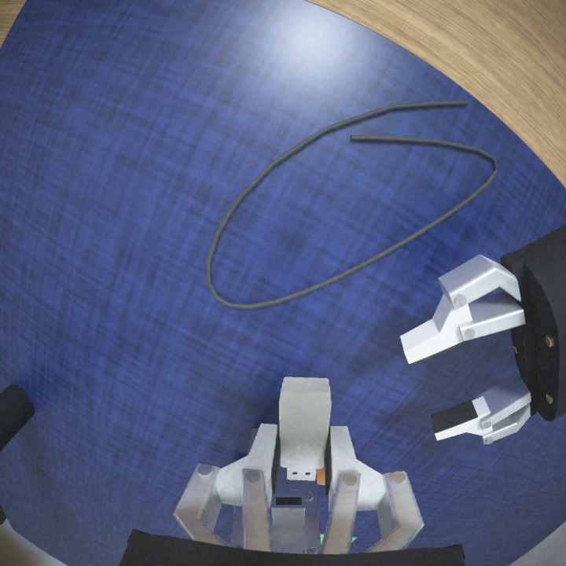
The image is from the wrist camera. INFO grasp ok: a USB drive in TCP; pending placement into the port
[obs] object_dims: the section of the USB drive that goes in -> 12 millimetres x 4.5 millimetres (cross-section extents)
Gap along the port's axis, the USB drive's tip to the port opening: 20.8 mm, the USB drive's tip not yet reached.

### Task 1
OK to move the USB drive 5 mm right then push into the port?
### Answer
No. That move goes the wrong way. Tilt the USB drive's tail end 4.4° farther from the camera, pivoting on its tip. Turn it 3.2° counterclockwise, as seen from its tail end. Shift the USB drive 5 mm left. Then slide it straight in.
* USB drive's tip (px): (301, 476)
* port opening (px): (288, 501)
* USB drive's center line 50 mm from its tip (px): (305, 392)
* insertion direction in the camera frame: [0.01, 0.96, 0.26]
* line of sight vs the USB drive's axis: 33.4°
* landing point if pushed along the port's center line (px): (299, 501)
